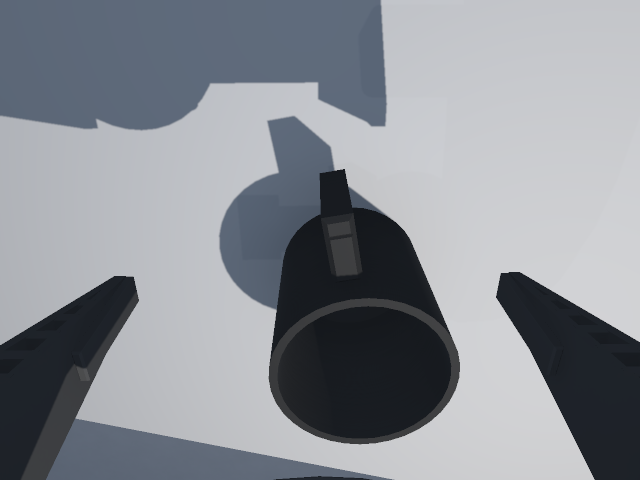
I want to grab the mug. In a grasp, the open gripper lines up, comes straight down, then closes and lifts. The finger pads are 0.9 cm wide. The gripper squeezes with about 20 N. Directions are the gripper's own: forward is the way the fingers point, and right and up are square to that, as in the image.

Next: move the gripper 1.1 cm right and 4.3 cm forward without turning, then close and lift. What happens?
It's held firmly, and lifts cleanly.

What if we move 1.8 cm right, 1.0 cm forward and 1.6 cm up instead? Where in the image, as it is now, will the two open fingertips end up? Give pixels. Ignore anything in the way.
(197, 225) and (551, 222)

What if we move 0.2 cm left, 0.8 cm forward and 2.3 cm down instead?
(151, 332) and (471, 329)

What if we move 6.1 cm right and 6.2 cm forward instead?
(330, 208) and (585, 206)
